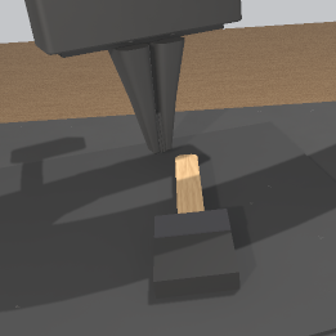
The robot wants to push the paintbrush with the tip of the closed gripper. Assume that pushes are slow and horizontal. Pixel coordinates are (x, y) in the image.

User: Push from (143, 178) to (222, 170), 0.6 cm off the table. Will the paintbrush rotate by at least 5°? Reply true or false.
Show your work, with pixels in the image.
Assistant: In the image, it goes mostly right.
The center of mass is at (192, 223).
The push's line passes above the center of mass.
Pushing right, above the center of mass, turns it clockwise.
Answer: true
